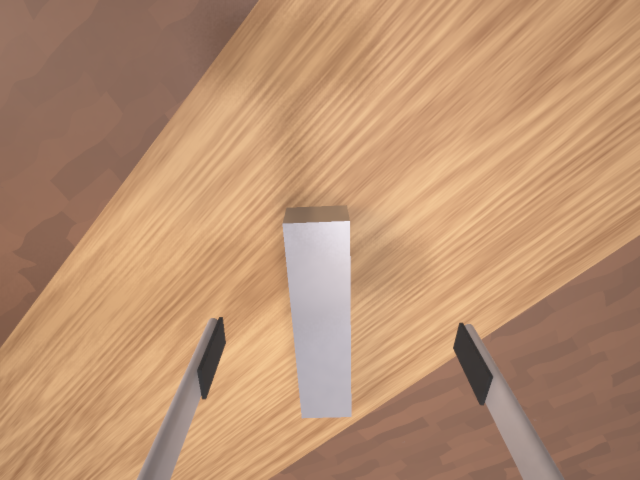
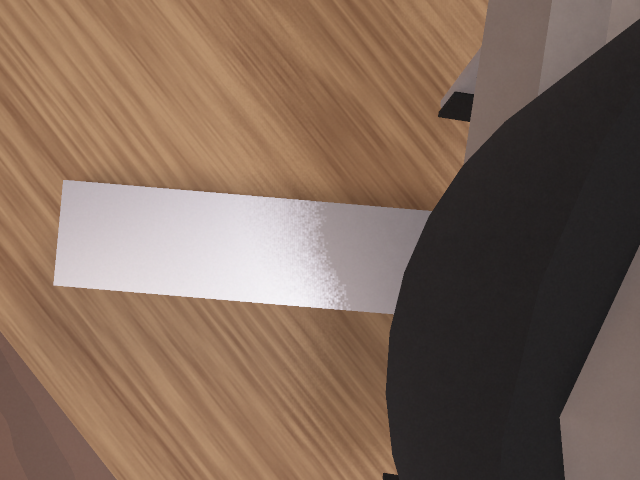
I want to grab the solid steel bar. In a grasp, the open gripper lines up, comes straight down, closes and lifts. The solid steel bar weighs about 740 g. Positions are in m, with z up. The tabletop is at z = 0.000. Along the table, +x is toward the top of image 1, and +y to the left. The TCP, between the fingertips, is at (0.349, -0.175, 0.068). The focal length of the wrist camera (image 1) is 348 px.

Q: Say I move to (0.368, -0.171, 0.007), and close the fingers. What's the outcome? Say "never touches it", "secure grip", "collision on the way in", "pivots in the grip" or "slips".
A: pivots in the grip

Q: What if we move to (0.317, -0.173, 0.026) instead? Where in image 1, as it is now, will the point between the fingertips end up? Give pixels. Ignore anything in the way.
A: (332, 327)

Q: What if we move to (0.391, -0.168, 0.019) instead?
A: (322, 190)
